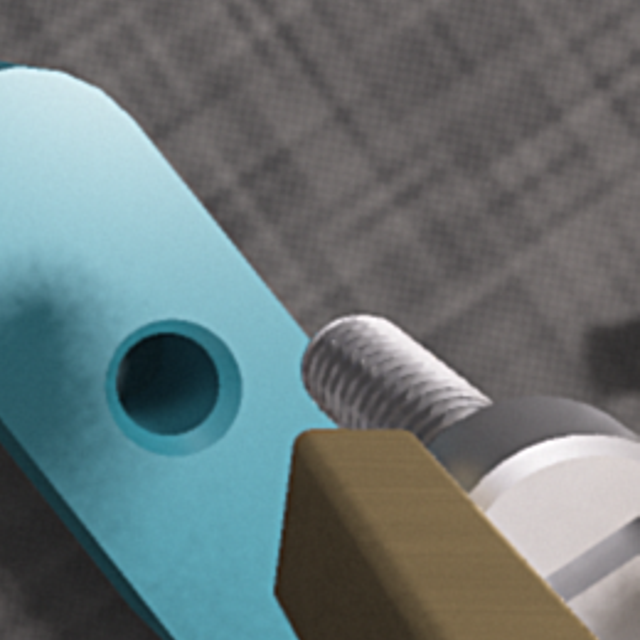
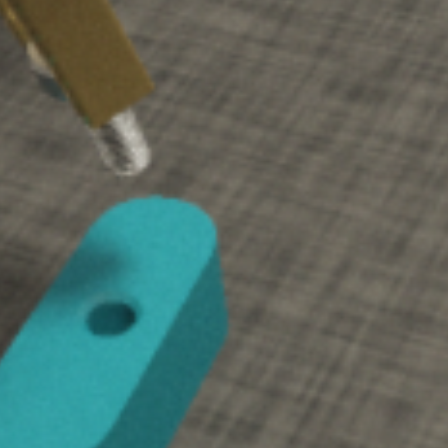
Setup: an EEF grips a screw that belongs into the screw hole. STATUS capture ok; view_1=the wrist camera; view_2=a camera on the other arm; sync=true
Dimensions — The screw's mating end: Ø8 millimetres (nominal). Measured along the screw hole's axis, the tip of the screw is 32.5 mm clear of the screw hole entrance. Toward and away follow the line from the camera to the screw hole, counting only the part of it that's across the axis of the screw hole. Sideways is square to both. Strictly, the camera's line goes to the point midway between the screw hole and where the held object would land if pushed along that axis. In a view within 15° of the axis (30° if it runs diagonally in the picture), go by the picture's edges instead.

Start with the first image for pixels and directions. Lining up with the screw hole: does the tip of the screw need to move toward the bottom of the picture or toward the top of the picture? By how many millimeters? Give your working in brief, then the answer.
Leading end at (353, 364), screw hole at (173, 387)
Gap along the axis ≈ 32.5 mm
Pushed straight in, it lands at (179, 283)
Its miss has a component of 94.4 px toward the top of the picture
Scale that way ≈ 11.19 px/mm
Offset = 94.4 / 11.19 = 8.4 mm
=> Down, 8.4 mm
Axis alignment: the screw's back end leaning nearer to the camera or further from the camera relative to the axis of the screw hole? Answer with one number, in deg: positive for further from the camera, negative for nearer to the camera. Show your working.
Leading end at (353, 364)
20 mm back along its center line: (513, 504)
If it were straight, that would be at (514, 440)
The difference has a component of 32.9 px further from the camera
At about 17.14 px/mm, that's 32.9 / 17.14 = 1.9 mm
Its back end leans asin(1.9 / 20) = 5° that way, so its leading end points nearer to the camera
=> 5
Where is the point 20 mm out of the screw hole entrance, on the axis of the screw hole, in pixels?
(270, 448)
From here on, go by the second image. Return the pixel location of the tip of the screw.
(128, 160)
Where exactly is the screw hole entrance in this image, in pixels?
(109, 313)
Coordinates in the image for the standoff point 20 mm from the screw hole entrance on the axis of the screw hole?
(90, 234)
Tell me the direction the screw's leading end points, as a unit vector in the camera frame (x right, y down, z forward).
[0.17, 0.55, 0.82]
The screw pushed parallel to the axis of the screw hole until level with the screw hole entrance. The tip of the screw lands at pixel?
(154, 295)
